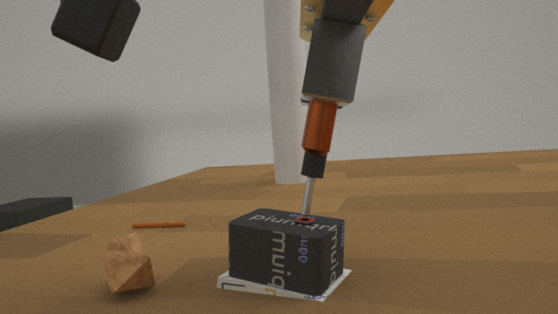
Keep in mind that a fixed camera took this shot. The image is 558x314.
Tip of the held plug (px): x=304, y=215
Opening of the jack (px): x=304, y=219
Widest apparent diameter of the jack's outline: 10 px
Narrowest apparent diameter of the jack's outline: 3 px
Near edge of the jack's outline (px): x=304, y=221
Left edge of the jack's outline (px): x=299, y=219
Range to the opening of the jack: 20.4 cm
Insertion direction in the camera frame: [-0.01, 0.99, 0.14]
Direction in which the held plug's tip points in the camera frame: [-0.17, 0.98, 0.05]
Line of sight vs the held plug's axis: 80°
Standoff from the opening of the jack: 2 mm
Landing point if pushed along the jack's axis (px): x=304, y=219
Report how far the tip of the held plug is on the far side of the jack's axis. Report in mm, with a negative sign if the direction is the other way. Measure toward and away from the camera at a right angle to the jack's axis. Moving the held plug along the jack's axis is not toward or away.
0
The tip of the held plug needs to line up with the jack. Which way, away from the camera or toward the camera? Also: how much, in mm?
0 mm
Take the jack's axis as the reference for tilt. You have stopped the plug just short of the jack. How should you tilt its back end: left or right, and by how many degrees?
Left, 9°
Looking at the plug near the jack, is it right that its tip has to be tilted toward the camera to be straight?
No
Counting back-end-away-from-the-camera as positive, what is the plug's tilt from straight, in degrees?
5 degrees
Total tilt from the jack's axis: 10°
